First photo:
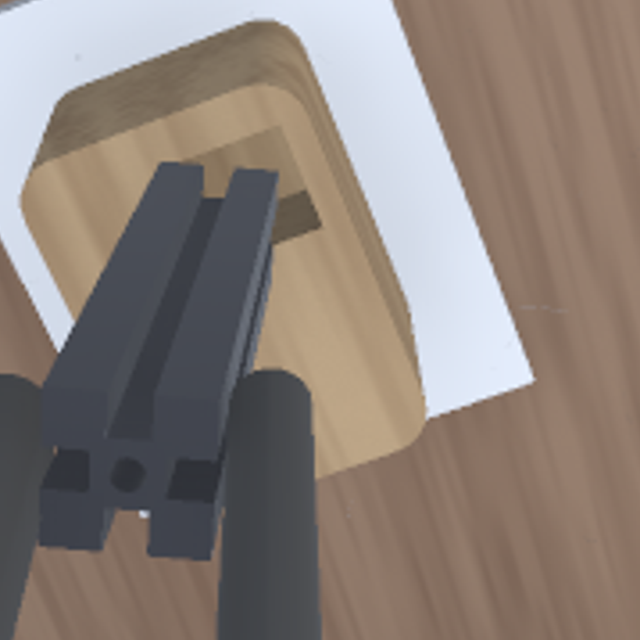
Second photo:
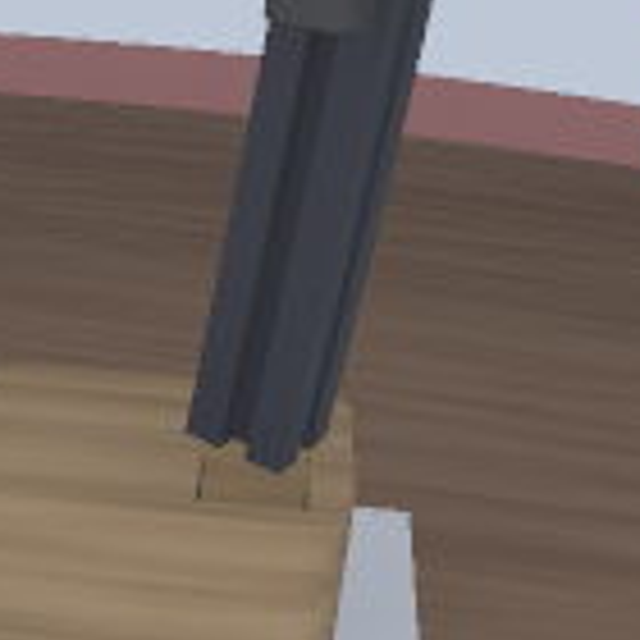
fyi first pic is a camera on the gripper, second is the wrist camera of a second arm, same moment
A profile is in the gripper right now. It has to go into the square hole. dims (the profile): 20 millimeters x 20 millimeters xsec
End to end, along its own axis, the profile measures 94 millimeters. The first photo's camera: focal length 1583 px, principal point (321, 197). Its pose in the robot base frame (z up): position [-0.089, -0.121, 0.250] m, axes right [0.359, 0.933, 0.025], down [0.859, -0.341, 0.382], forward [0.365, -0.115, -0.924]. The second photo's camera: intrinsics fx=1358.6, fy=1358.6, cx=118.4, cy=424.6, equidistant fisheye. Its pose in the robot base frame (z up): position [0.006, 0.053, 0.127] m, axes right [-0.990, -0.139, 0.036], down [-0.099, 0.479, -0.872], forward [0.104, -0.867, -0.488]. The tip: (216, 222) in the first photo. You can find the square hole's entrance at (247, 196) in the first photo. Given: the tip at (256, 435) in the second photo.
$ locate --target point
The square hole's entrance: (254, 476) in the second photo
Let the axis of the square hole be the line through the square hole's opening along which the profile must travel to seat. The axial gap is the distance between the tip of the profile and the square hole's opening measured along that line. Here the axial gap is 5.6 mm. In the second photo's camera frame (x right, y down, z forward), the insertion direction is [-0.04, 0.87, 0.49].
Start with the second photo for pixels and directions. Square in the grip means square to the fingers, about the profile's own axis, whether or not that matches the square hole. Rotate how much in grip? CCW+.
+5°

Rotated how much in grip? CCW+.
-5°

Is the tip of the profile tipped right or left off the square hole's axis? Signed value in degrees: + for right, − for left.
-7

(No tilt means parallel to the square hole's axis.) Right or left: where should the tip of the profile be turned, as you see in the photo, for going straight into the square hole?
right

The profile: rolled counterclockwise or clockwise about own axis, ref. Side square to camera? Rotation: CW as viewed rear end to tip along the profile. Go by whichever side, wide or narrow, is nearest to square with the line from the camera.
Clockwise

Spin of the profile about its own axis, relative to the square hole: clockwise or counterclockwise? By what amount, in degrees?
Clockwise, 25°

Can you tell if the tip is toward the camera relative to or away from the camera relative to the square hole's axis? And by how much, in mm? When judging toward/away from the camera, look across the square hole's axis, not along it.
Away, 5.7 mm

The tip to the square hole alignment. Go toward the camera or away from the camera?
Toward

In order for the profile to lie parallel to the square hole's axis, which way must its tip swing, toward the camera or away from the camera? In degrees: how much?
Away, 2°

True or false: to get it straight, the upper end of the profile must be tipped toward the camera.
True
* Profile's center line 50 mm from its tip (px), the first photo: (178, 331)
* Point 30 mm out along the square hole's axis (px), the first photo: (243, 270)
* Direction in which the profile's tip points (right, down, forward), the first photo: [0.04, -0.29, 0.96]
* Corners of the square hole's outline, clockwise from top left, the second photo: (204, 444), (309, 454), (307, 511), (195, 499)
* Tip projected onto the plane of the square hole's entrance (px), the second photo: (254, 461)
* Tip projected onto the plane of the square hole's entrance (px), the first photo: (217, 210)
